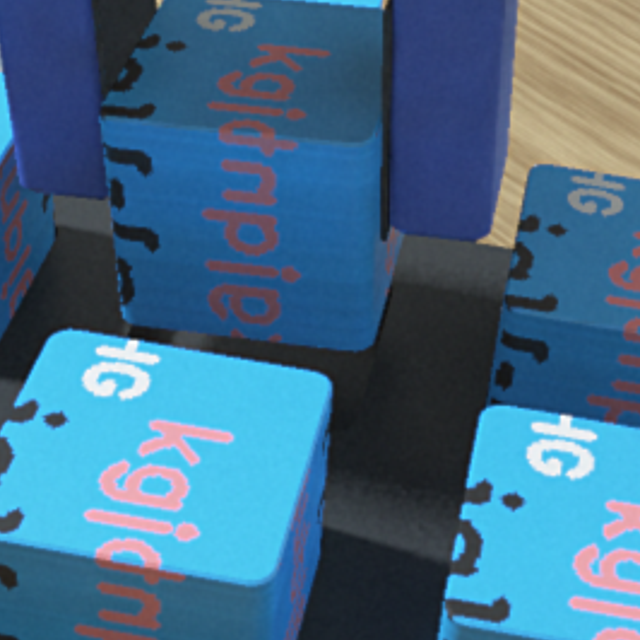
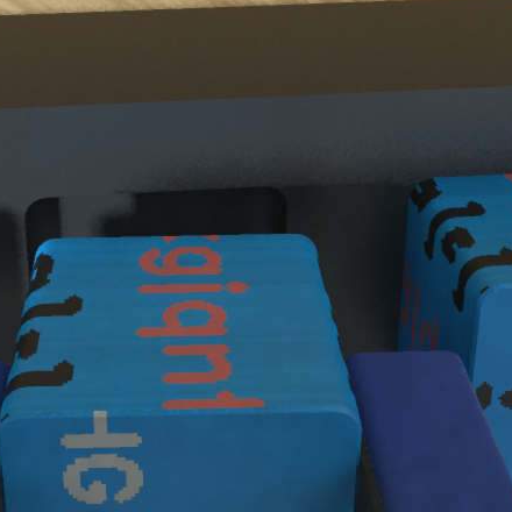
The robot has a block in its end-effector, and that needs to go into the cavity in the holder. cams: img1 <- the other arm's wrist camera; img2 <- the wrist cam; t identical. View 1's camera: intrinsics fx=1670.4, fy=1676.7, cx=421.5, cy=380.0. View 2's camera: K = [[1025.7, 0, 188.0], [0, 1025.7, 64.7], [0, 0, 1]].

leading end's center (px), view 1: [271, 263]
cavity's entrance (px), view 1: [256, 332]
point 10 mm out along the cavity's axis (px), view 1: [258, 273]
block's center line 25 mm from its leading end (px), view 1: [265, 95]
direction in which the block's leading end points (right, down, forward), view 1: [-0.03, 0.76, 0.65]
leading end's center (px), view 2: [178, 351]
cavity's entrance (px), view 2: [159, 304]
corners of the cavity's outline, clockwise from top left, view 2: [22, 198], [287, 185], [281, 399], [39, 415]
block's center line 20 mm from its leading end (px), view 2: [180, 475]
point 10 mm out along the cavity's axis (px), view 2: [164, 352]
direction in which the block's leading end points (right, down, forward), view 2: [-0.02, -0.36, 0.93]
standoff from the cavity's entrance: 11.2 mm
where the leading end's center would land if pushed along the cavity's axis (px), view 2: [171, 298]
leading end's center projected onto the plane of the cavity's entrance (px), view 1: [269, 330]
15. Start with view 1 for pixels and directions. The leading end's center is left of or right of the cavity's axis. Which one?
right
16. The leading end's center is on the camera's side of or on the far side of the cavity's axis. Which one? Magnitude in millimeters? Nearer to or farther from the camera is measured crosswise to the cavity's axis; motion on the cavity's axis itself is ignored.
far side, 0.5 mm
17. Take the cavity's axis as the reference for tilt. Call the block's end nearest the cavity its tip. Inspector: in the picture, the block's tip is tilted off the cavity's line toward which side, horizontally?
Right
